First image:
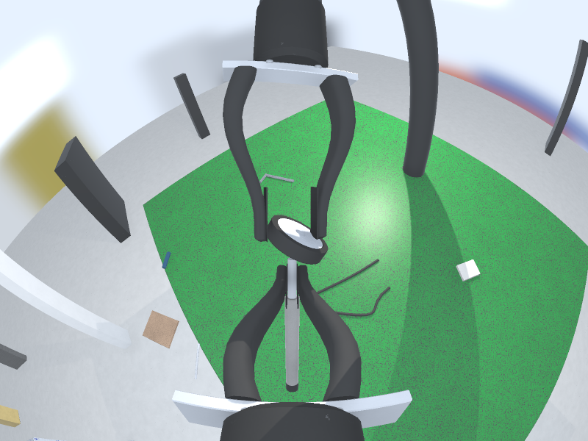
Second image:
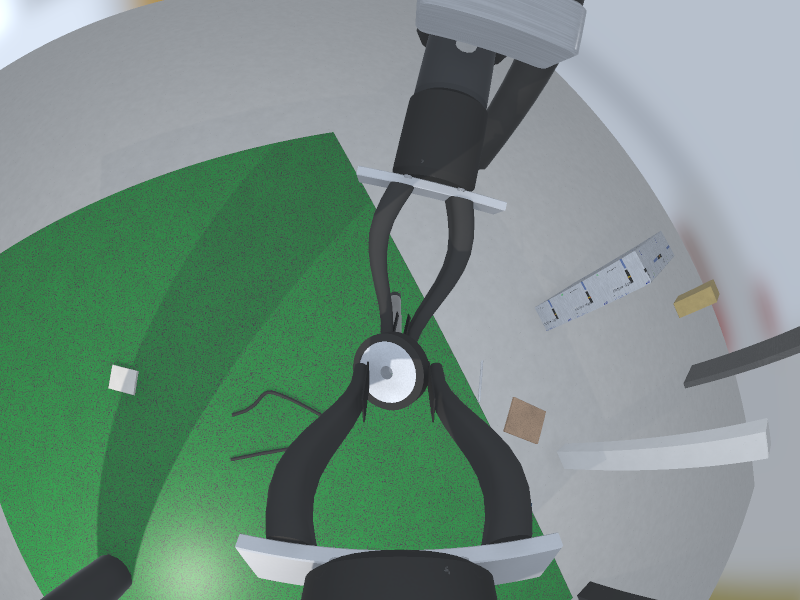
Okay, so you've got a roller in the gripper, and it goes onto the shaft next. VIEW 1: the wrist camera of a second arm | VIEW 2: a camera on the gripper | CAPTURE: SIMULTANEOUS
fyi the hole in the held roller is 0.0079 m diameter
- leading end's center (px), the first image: (293, 244)
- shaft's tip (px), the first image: (292, 258)
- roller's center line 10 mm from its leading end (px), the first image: (300, 233)
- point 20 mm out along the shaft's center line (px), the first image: (292, 232)
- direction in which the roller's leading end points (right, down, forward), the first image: [-0.48, 0.83, 0.29]
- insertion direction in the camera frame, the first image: [0.00, 0.99, 0.14]
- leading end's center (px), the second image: (394, 368)
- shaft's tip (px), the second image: (393, 369)
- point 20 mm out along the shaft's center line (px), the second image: (392, 387)
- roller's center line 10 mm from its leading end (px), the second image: (386, 372)
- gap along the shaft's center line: 13.2 mm
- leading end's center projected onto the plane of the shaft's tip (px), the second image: (394, 357)
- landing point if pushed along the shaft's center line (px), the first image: (293, 262)

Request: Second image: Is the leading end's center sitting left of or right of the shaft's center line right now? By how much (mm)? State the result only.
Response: 0.8 mm right

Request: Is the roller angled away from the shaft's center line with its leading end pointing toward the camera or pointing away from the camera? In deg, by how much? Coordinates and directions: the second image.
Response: 17.5° away

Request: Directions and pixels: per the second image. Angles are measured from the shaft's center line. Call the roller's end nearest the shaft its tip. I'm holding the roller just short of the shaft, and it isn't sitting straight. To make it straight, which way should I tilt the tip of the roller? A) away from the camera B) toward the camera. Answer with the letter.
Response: B

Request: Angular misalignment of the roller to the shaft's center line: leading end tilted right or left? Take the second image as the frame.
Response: right

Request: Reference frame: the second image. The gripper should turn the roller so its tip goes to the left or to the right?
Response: So the tip goes to the left.

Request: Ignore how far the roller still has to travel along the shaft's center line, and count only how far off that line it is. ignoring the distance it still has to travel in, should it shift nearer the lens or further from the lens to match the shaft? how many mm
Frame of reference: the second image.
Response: further from the lens, 8.6 mm

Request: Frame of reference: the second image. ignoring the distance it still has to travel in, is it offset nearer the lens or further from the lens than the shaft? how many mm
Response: nearer the lens, 8.6 mm

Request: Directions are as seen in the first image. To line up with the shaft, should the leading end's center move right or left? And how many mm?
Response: 0.9 mm left

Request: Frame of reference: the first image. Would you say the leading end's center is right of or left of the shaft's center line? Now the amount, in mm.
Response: 0.9 mm right
